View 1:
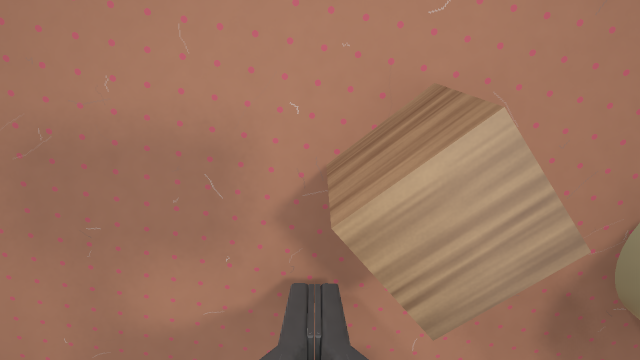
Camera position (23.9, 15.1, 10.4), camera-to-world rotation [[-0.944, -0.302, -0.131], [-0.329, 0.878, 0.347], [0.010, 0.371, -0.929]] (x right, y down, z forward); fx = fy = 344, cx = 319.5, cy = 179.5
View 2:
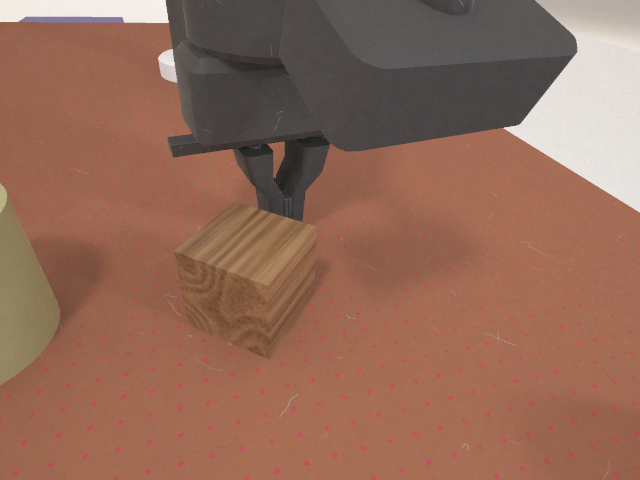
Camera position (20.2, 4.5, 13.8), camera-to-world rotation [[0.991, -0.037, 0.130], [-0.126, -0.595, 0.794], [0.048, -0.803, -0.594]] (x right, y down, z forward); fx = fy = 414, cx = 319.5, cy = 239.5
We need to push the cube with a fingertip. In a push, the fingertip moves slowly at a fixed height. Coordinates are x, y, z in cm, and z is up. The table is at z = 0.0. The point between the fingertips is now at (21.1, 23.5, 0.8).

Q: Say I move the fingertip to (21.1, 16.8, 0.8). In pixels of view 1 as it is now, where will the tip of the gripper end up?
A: (390, 137)

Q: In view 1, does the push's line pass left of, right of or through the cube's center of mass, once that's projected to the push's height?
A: Left of it

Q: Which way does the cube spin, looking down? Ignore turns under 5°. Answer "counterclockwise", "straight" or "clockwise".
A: clockwise
